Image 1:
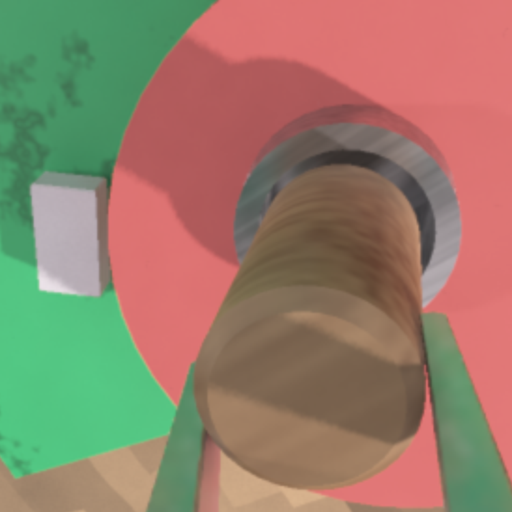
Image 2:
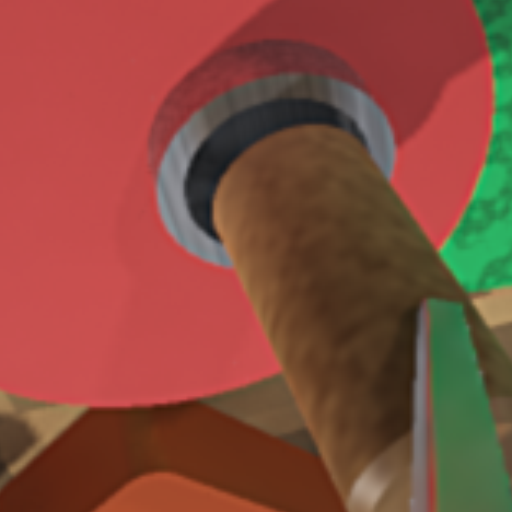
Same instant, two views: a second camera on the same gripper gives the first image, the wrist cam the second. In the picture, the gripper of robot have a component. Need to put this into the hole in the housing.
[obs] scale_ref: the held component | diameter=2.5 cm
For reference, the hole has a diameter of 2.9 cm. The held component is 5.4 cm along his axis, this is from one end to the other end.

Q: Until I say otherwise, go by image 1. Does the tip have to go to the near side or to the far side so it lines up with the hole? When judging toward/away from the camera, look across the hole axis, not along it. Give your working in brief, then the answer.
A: Image 1: tip at (340, 239), hole at (345, 236)
Image 2: tip at (290, 187), hole at (278, 179)
Let g be the gap along the axis, d the offset away from image 1's camera, and s the offset to the right in image 1
s ≈ -0.8 mm
In image 1 it looks 0.5 mm out along the axis: 0.39 g + 0.92 d + 0.01 s = 0.5
In image 2 it looks 1.8 mm out along the axis: 0.64 g - 0.55 d + 0.54 s = 1.8
Solving: g = 2.9 mm, d = -0.7 mm
Final answer: Far side
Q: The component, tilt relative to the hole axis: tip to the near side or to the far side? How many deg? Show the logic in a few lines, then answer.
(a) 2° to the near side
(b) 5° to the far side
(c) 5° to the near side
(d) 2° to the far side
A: Tip at (340, 239)
50 mm back along its center line: (309, 384)
If it were straight, that would be at (321, 417)
The difference has a component of 30.8 px to the near side
At about 7.46 px/mm, that's 30.8 / 7.46 = 4.1 mm
Its tail end leans asin(4.1 / 50) = 5° that way, so its tip points to the far side
Final answer: b
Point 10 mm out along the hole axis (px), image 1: (343, 262)
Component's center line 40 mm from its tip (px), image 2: (404, 388)
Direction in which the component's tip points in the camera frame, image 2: [-0.38, -0.77, 0.50]
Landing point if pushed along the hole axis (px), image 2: (285, 176)
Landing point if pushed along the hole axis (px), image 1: (341, 232)
